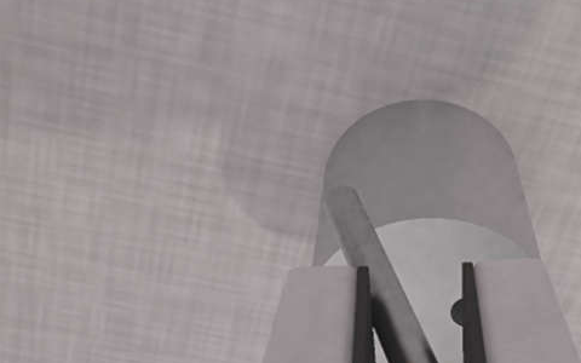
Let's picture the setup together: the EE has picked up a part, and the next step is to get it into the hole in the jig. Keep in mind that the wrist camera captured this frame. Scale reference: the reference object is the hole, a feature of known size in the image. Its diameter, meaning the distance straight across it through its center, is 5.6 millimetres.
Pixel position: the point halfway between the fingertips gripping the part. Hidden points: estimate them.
(417, 313)

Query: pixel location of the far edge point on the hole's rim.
(471, 328)

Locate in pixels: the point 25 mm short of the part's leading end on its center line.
(410, 357)

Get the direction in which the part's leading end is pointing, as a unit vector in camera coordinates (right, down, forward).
[-0.32, -0.46, 0.83]

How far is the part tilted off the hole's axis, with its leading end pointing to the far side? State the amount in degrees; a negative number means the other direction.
-4

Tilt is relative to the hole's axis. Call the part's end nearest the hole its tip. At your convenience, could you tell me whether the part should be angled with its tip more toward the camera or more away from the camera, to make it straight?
Away

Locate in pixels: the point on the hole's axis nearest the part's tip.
(472, 321)

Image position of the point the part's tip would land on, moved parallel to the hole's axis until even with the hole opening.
(340, 189)

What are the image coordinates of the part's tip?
(339, 197)

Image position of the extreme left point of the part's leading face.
(326, 200)

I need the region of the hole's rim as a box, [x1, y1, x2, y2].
[450, 295, 492, 328]

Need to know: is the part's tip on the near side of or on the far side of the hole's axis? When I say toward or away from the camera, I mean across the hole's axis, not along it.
near side

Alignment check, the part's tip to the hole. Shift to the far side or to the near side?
far side

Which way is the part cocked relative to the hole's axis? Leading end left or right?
left

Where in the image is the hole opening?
(471, 312)

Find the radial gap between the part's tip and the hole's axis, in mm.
25.5 mm
